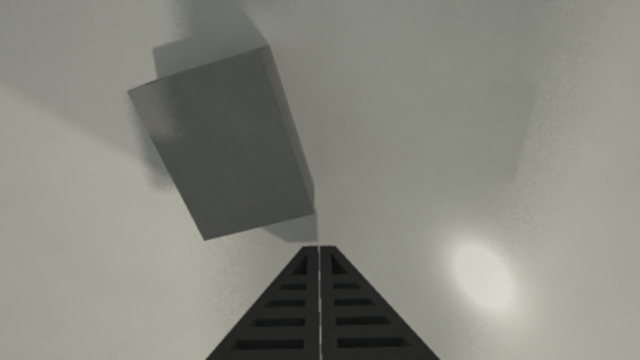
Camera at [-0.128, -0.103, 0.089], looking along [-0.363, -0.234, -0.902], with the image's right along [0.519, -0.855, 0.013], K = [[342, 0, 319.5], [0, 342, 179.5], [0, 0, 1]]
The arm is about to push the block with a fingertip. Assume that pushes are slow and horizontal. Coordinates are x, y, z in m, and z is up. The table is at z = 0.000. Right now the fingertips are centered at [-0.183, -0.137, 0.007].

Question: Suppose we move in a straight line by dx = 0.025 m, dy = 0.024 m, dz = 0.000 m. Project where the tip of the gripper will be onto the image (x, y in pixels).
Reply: [289, 154]

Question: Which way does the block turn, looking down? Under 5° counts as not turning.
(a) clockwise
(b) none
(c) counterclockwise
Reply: c
